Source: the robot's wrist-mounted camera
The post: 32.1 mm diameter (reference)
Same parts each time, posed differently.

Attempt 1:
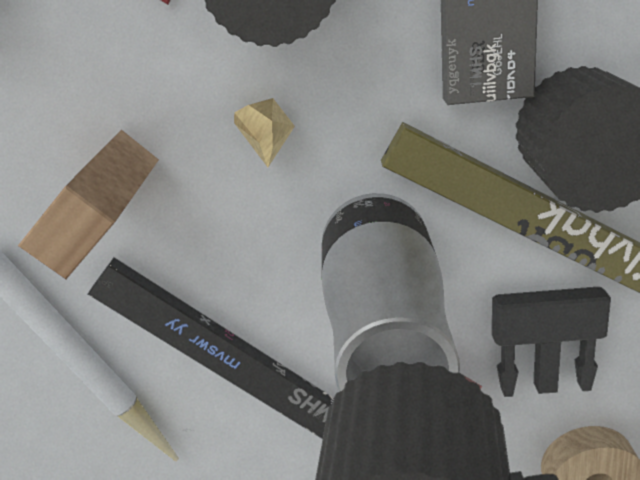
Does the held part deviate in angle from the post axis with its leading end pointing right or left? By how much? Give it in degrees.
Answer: right, 8°
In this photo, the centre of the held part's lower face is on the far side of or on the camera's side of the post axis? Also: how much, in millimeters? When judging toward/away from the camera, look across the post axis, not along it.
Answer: camera's side, 1.7 mm

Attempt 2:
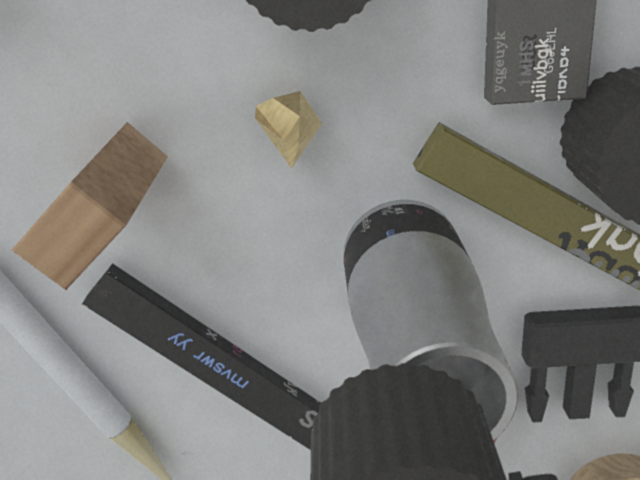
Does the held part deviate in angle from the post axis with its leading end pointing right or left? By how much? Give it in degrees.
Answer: right, 1°
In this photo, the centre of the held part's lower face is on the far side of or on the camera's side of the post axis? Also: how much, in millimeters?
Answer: far side, 2.2 mm

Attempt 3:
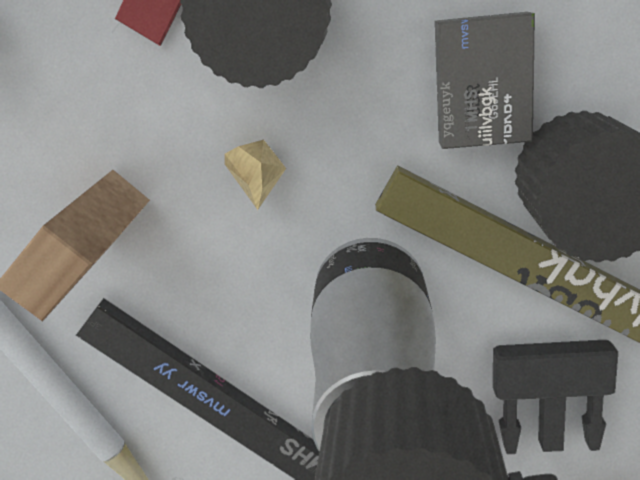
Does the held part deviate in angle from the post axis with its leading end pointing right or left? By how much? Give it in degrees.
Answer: right, 3°
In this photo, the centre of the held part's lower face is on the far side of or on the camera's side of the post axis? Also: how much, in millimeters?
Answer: camera's side, 3.3 mm

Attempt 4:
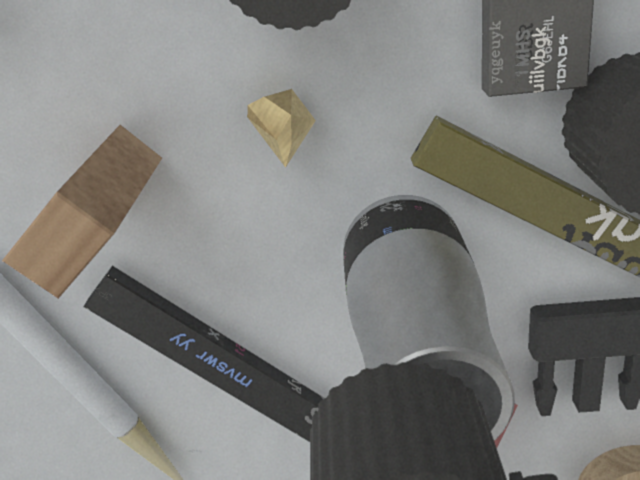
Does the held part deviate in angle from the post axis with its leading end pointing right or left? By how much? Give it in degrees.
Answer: 0°
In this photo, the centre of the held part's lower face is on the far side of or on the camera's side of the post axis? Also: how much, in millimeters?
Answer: far side, 2.7 mm

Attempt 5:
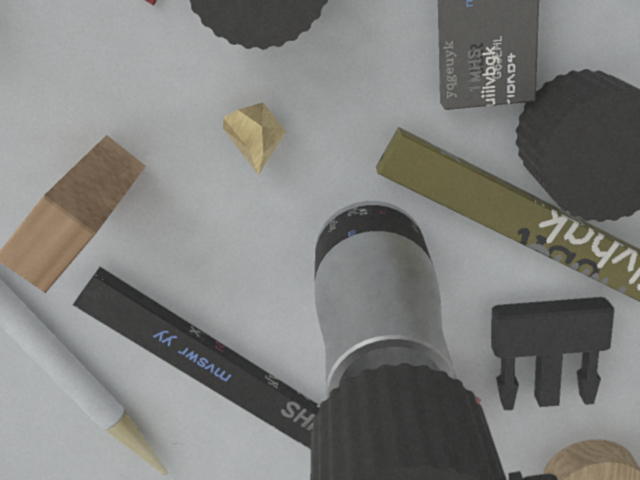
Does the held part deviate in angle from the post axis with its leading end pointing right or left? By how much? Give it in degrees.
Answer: 0°
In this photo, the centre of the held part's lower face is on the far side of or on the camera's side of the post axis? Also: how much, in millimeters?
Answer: 0.0 mm

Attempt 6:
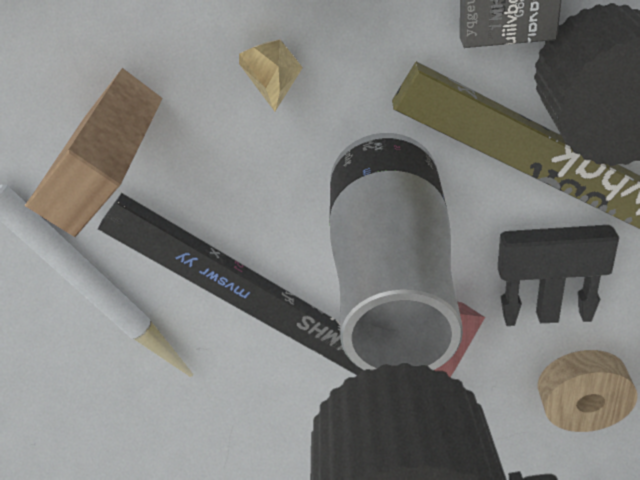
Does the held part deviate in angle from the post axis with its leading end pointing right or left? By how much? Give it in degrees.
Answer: left, 3°
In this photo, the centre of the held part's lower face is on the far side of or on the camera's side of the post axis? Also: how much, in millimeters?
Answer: camera's side, 2.3 mm

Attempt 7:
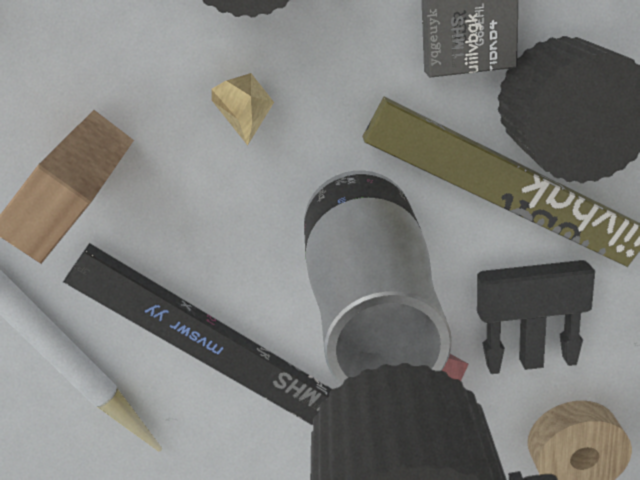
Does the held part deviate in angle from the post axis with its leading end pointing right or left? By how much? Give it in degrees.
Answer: right, 2°
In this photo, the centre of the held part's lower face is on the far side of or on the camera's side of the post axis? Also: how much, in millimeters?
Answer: far side, 6.5 mm

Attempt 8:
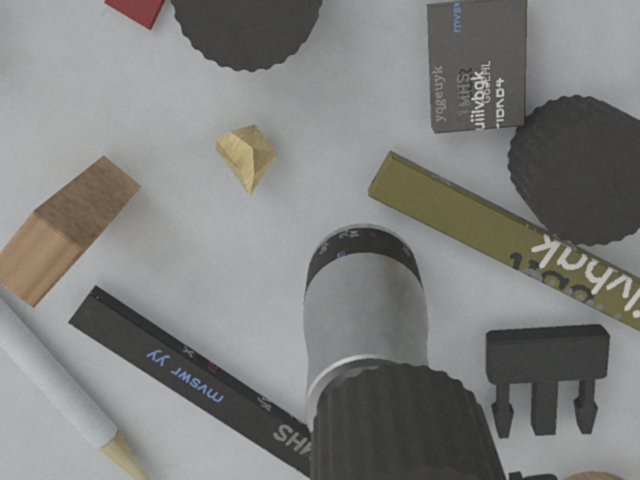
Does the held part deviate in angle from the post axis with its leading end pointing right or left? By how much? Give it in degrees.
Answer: left, 2°
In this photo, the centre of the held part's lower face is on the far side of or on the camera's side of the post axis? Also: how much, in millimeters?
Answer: camera's side, 2.7 mm
